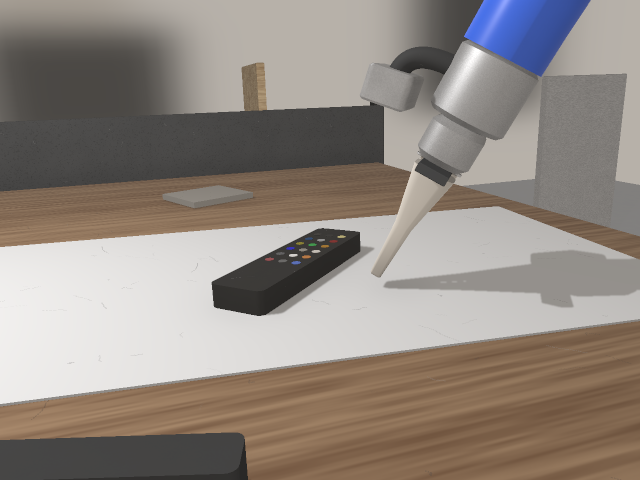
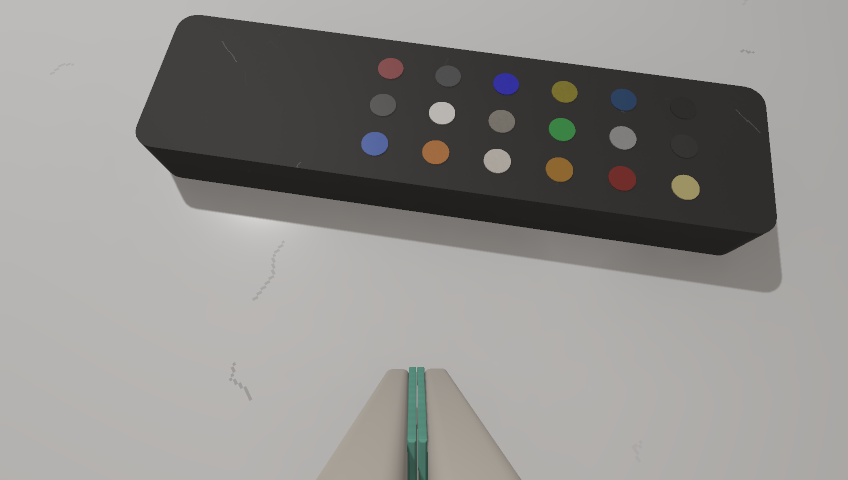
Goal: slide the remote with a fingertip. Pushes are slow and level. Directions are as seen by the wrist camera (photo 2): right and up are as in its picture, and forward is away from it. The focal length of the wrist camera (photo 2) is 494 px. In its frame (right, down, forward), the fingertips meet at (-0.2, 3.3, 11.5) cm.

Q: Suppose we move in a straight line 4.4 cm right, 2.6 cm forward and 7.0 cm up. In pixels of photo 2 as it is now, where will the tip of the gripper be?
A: (571, 113)

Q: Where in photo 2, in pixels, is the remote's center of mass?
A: (454, 133)

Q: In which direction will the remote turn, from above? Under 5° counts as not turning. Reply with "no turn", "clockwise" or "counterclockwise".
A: counterclockwise

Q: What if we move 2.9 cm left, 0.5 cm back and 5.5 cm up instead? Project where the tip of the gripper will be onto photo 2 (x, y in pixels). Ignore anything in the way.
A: (284, 142)
